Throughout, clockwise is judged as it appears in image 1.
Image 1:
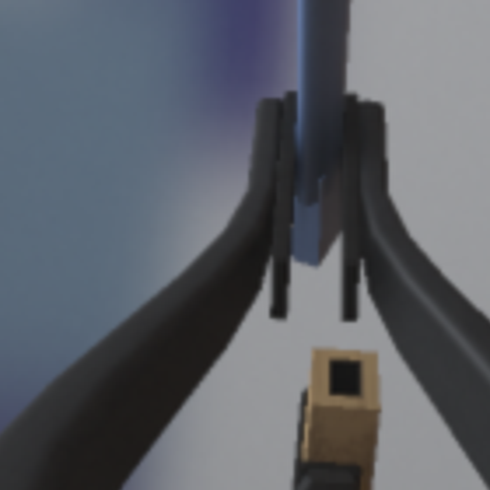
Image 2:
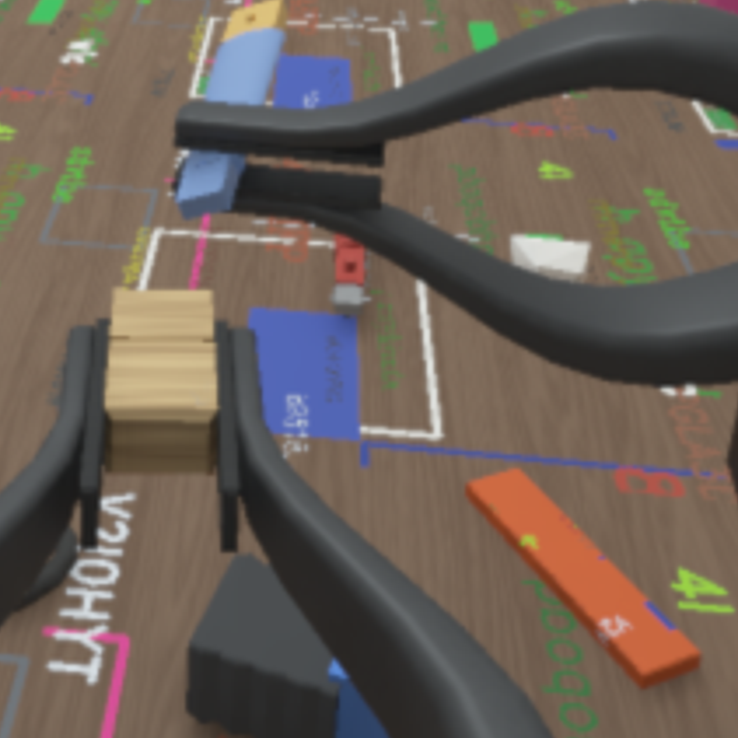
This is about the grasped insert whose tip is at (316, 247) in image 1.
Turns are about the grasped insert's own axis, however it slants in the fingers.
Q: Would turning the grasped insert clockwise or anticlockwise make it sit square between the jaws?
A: anticlockwise
